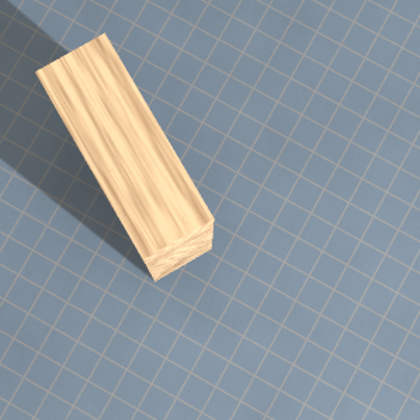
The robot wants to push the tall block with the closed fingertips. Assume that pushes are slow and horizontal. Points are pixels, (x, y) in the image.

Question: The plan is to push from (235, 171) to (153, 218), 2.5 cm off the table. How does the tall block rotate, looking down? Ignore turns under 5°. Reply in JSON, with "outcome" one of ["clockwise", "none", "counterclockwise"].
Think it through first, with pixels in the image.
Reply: In the image, it goes mostly left.
The center of mass is at (132, 169). Projected to the push's height, it's at (135, 179).
The push's line passes below the center of mass.
Pushing left, below the center of mass, turns it clockwise.
Answer: {"outcome": "clockwise"}
